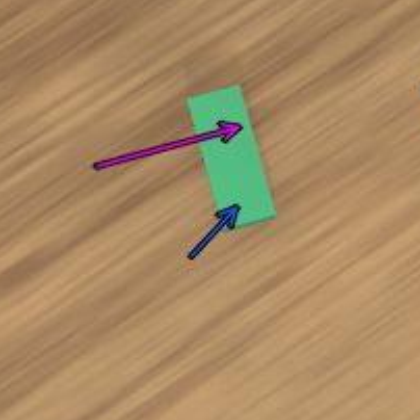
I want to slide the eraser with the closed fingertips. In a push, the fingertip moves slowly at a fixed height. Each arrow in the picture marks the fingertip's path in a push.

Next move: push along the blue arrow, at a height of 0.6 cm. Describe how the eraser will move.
It slides, and turns counterclockwise by about 30° (seen from above).
